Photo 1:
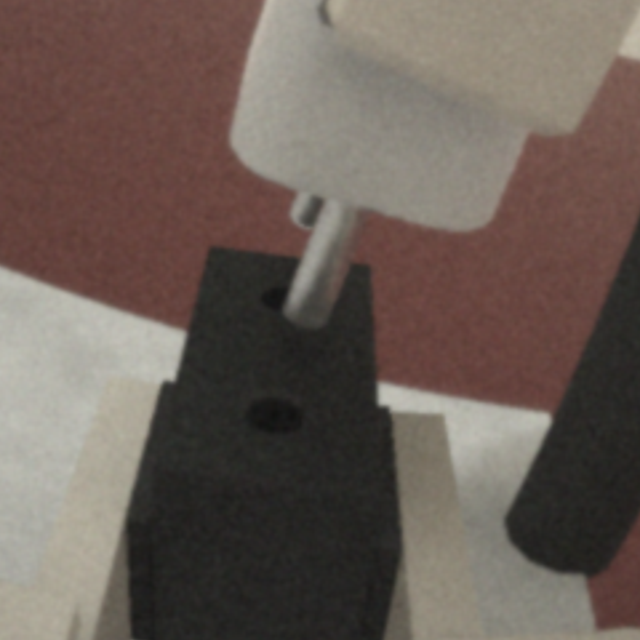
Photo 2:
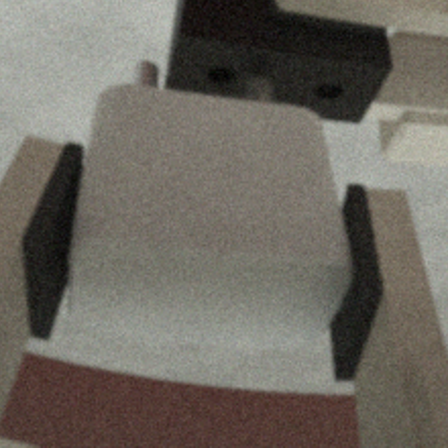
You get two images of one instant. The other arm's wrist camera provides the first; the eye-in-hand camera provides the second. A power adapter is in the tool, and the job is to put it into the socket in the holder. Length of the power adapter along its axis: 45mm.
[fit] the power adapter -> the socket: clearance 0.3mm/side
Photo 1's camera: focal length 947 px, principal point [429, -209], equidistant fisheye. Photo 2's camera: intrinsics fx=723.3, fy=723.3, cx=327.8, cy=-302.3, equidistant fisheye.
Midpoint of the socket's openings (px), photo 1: [280, 349]
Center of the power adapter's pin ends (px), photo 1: [305, 266]
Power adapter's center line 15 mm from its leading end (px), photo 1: [350, 147]
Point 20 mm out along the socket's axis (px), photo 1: [300, 165]
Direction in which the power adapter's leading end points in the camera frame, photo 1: [-0.34, 0.94, 0.04]
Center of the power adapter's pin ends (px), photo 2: [203, 77]
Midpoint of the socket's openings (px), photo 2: [275, 86]
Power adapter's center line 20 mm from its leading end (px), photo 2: [203, 162]
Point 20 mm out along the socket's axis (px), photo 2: [276, 182]
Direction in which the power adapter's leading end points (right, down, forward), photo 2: [-0.14, -0.20, 0.97]
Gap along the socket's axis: 2.1 mm
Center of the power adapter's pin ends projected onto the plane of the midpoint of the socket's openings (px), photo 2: [204, 68]
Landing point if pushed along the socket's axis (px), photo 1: [303, 282]
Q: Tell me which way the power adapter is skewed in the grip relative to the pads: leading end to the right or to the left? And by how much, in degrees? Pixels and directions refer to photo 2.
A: 6° left
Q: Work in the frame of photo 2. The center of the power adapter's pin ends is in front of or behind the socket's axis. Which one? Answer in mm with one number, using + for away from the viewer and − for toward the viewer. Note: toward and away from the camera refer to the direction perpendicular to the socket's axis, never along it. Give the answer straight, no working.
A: -4.0
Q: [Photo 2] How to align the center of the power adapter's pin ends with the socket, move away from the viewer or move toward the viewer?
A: Away
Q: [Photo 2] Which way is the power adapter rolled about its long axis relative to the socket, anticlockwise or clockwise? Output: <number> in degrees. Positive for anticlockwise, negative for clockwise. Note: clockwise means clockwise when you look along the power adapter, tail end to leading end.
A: +2
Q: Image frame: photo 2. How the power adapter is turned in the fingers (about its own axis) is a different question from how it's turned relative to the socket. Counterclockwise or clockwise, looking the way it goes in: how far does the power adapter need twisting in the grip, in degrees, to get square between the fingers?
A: counterclockwise, 5 degrees
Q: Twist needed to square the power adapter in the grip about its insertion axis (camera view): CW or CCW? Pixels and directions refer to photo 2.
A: CCW
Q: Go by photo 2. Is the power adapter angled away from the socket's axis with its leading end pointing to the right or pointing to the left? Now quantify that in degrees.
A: 4° left
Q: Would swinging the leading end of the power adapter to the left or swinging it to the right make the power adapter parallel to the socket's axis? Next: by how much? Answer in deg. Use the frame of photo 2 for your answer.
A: 4° right
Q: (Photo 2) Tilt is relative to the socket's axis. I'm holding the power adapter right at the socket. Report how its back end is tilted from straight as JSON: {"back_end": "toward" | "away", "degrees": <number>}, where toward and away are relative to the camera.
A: {"back_end": "toward", "degrees": 11}
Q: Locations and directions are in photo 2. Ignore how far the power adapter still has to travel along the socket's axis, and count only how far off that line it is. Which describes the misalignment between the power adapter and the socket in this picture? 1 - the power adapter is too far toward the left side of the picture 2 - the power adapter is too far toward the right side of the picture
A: 1
